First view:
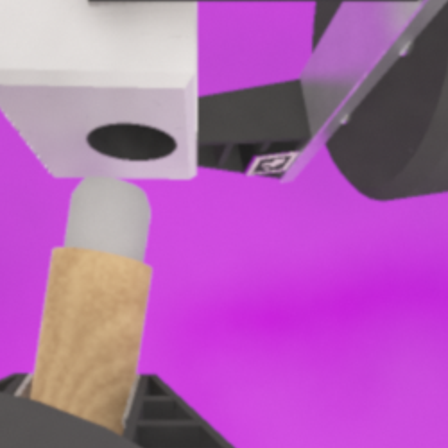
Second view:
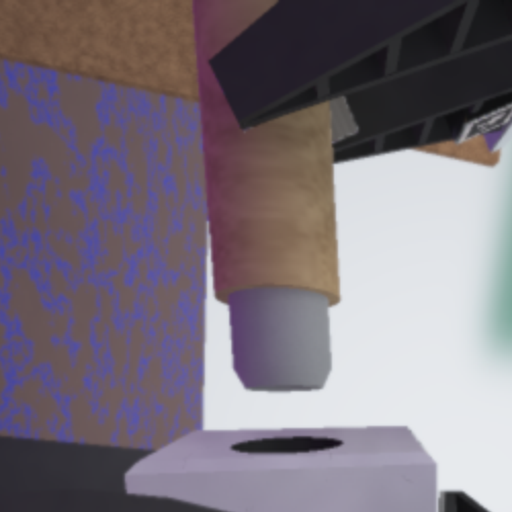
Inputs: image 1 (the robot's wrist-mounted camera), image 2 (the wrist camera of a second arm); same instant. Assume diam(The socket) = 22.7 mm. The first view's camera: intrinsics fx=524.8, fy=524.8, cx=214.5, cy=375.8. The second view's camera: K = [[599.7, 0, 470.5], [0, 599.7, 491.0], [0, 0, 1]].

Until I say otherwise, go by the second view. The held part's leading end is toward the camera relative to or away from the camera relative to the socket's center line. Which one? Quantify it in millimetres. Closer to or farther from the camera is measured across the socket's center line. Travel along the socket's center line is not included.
4.5 mm away
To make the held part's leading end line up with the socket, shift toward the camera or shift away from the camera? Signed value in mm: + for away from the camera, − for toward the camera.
-4.5
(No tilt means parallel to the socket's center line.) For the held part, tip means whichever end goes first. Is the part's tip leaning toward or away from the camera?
It's leaning toward the camera.
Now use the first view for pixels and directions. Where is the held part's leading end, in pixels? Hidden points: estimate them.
[114, 188]
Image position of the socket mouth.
[132, 143]
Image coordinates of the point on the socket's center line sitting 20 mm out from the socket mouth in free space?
[132, 223]
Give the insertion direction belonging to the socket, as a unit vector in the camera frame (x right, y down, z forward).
[0.01, -1.00, -0.02]
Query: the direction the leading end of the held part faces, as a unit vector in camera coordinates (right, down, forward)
[0.16, -0.99, -0.02]
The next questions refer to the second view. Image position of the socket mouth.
[288, 444]
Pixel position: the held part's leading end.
[285, 388]
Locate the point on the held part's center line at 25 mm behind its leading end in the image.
[277, 266]
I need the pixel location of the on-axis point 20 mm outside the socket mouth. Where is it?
[281, 345]
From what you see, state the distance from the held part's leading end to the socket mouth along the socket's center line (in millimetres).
11.2
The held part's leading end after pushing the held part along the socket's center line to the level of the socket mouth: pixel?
[288, 441]
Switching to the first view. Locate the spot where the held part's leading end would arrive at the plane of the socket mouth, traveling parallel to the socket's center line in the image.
[114, 143]
